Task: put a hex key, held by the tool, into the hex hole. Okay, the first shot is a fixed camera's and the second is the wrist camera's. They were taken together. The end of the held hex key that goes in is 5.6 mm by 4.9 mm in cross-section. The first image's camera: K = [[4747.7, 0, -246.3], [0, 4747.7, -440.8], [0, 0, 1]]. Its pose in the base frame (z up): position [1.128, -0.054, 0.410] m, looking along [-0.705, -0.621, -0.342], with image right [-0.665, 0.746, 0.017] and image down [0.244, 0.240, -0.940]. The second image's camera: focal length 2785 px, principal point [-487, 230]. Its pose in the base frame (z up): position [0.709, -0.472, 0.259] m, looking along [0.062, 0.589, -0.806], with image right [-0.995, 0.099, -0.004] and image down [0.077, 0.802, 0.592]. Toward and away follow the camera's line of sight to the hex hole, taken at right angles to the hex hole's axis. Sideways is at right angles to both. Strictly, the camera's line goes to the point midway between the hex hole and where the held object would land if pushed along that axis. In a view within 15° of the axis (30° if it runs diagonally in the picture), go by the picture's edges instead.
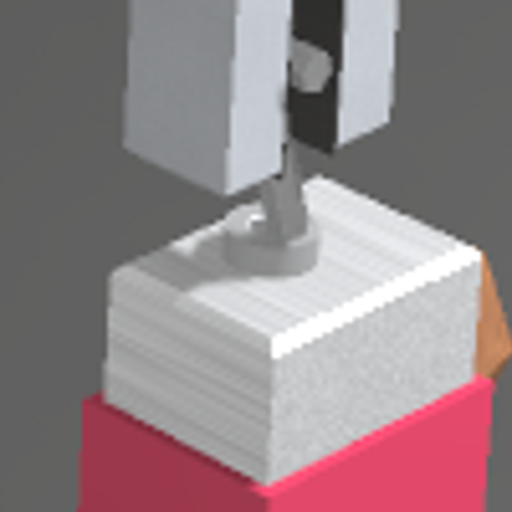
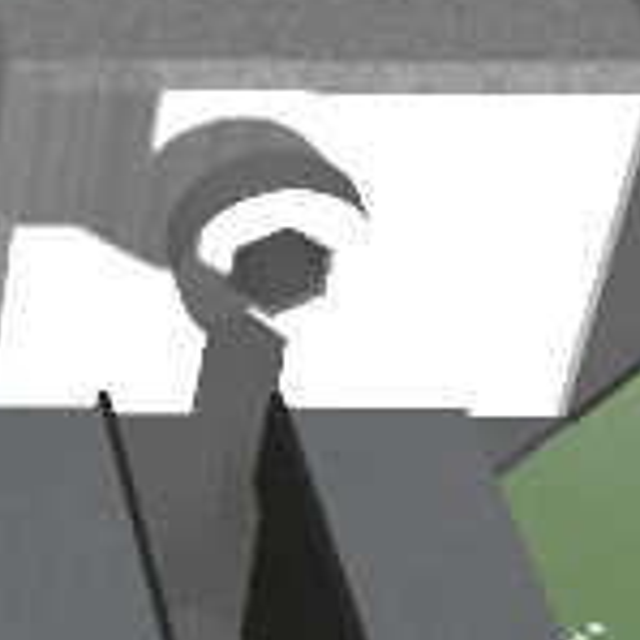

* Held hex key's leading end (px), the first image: [288, 229]
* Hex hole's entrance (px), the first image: [271, 225]
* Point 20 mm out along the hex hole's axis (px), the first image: [280, 85]
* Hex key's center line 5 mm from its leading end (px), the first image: [282, 199]
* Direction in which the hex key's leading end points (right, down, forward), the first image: [0.21, 0.83, 0.52]
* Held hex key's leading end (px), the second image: [244, 345]
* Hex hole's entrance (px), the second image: [279, 272]
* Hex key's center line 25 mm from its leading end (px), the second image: [196, 612]
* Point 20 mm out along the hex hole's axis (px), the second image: [356, 487]
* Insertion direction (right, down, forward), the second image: [0.00, -0.59, 0.81]
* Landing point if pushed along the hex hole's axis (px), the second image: [238, 327]
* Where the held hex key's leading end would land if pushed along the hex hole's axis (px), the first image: [288, 242]

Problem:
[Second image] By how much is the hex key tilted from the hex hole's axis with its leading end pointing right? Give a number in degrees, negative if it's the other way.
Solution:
16

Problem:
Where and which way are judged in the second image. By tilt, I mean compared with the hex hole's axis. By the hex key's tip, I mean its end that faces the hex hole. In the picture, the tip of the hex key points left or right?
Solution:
right

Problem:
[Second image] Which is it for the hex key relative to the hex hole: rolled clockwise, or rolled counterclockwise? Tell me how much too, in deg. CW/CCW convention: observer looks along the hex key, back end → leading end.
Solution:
0°

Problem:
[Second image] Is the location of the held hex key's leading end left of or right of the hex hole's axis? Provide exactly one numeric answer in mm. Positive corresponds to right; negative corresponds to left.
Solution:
-3.4

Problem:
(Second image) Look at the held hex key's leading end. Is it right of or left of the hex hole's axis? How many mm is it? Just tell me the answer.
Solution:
Left, 3.4 mm

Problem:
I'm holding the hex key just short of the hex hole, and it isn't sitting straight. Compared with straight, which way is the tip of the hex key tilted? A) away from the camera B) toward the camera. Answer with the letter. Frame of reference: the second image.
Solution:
A

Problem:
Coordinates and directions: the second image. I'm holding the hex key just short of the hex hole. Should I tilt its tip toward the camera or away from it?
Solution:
Toward the camera.

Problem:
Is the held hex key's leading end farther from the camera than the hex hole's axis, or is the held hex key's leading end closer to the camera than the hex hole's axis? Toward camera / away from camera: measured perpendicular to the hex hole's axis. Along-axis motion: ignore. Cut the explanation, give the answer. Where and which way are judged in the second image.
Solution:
Farther

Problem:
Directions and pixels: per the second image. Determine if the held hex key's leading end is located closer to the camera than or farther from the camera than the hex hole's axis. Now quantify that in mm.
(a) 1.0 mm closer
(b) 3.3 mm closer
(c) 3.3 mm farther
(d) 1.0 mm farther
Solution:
c

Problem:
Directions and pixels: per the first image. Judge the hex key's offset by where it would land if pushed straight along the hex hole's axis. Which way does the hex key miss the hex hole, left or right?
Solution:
right

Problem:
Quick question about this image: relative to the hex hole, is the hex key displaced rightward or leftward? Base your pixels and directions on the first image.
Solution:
It's displaced rightward.

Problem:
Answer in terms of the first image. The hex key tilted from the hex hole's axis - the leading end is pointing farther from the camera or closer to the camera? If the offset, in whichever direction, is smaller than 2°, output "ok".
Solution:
Farther

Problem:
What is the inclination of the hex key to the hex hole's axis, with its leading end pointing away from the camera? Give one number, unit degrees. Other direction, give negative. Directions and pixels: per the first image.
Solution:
14
